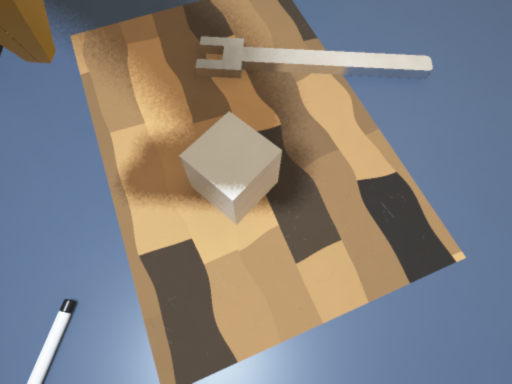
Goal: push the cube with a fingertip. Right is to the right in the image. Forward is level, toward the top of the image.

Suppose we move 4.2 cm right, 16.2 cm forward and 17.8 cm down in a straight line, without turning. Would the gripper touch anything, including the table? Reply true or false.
false
